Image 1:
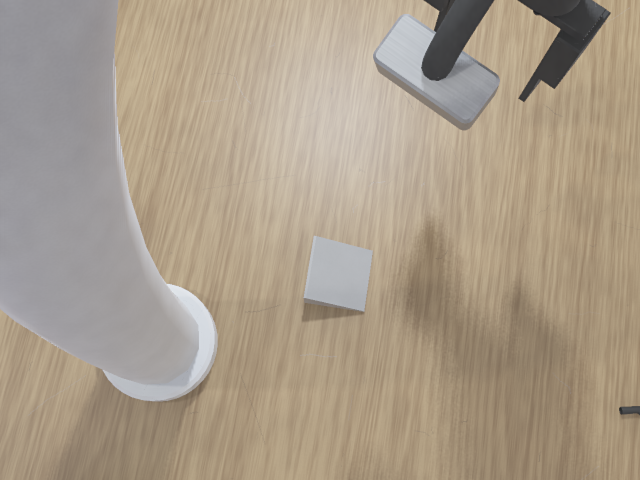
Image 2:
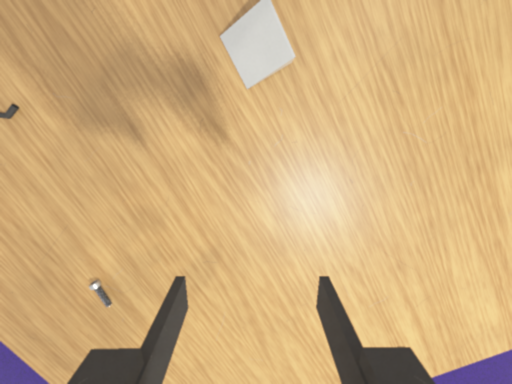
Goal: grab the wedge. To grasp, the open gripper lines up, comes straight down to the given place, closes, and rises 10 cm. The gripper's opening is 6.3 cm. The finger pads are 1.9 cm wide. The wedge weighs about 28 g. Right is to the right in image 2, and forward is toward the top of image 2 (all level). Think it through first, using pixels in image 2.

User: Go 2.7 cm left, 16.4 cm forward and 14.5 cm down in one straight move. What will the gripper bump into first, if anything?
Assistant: Path of the gripper's tip: [252, 291] to [220, 18]
Height above the table: 15.4 cm to 0.9 cm
After 20.6 cm, a finger hits the wedge at [264, 17].
Answer: The wedge
